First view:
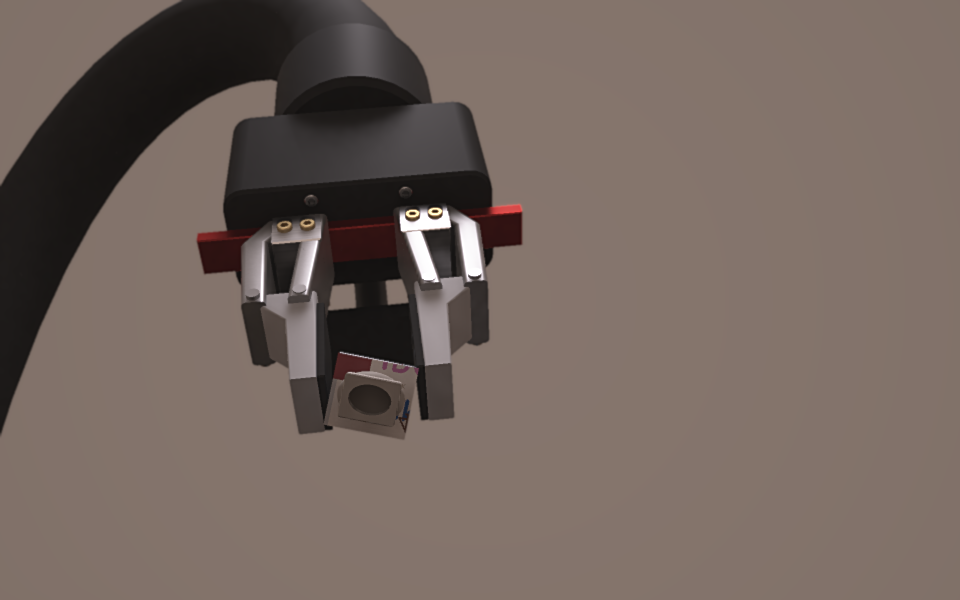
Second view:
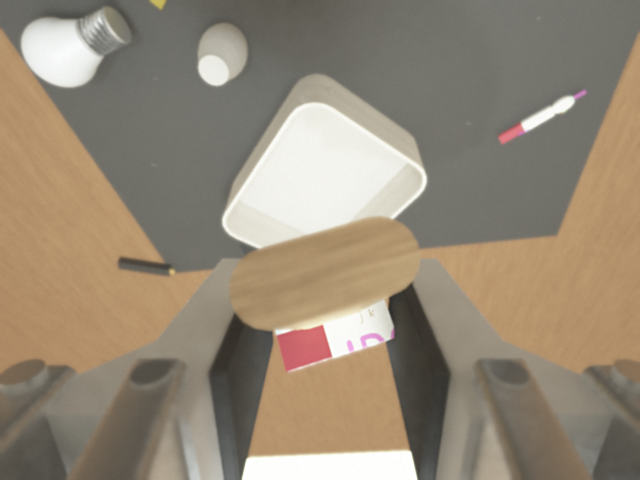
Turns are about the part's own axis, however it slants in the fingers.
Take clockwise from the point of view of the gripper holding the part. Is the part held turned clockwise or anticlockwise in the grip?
Anticlockwise
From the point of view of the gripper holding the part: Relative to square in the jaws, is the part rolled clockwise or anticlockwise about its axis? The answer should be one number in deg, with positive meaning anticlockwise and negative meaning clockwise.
17
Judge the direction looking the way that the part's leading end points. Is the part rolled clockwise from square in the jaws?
No
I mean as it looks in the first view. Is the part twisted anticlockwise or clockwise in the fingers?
Clockwise
